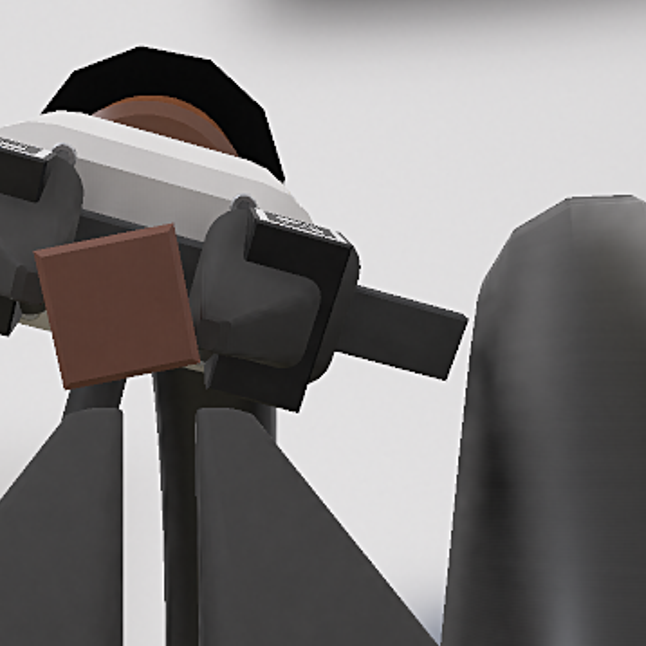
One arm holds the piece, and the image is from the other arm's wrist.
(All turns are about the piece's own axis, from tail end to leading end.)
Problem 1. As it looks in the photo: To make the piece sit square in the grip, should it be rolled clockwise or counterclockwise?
clockwise
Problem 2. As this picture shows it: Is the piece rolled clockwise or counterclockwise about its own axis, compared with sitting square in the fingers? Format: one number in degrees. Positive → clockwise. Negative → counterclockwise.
-26
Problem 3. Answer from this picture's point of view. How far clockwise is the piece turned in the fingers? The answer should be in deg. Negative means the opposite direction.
-26
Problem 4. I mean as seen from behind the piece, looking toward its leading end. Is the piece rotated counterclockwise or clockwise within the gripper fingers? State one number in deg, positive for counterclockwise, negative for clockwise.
-26
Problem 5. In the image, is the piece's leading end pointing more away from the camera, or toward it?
toward
